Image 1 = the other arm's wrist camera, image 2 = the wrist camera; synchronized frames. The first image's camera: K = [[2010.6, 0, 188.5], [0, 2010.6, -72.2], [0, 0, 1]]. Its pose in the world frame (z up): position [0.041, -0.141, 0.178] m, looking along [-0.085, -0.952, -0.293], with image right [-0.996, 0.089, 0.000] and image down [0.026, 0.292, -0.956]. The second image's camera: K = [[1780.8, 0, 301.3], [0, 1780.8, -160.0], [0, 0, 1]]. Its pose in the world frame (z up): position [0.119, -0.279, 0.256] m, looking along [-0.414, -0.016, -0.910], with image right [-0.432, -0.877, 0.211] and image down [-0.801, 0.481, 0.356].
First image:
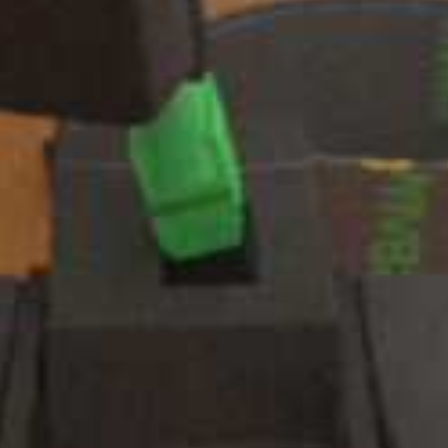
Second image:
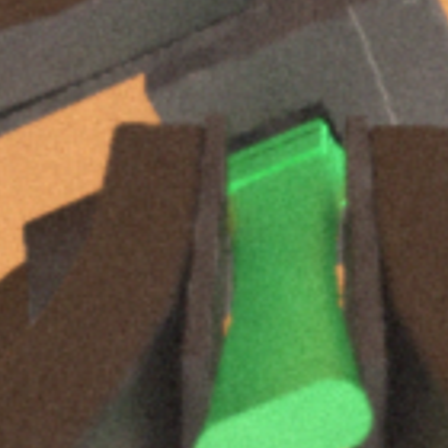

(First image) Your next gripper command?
Swing the held object's tail end 15 deg right, pivoting on its leading end. Then push it straight in.
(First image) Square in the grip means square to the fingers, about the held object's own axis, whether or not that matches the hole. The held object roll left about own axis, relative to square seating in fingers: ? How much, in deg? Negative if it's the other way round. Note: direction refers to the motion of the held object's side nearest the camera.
-24
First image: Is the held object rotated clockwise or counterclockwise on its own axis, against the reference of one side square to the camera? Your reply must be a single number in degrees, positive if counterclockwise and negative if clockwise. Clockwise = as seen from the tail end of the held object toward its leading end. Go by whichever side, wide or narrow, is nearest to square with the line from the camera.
-7
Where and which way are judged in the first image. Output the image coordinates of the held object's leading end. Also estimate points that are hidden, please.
(206,222)
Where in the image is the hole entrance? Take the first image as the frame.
(207,242)
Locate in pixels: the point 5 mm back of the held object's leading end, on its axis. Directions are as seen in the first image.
(187,162)
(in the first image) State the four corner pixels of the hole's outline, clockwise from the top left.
(159,205), (247,203), (257,282), (163,284)
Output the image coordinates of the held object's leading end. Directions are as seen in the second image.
(286,157)
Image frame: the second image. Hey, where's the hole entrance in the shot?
(285,148)
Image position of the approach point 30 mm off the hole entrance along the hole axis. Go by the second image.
(321,367)
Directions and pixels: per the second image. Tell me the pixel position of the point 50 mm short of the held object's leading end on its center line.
(283,427)
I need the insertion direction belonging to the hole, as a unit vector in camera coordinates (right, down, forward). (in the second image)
[-0.10, -0.41, 0.91]
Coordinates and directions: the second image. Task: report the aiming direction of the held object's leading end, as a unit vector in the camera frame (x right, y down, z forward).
[0.00, -0.17, 0.99]
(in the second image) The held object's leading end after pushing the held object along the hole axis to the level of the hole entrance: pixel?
(284,147)
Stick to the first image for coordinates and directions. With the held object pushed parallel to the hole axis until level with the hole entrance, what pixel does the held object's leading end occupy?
(205,242)
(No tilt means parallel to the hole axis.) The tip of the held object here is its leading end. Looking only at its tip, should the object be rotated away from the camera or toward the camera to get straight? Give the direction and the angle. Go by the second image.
Toward the camera, 15°
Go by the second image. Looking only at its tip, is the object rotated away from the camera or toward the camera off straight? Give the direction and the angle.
Away from the camera, 15°
